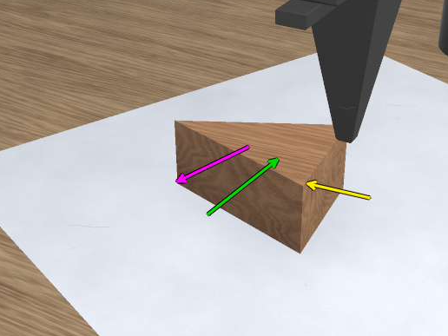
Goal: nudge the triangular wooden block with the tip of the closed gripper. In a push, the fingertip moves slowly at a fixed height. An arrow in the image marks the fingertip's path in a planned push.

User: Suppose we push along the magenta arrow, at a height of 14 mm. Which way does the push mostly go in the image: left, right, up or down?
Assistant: left

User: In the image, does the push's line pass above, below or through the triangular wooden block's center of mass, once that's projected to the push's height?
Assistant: Above it

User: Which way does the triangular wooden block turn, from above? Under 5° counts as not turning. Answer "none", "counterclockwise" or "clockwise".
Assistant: counterclockwise
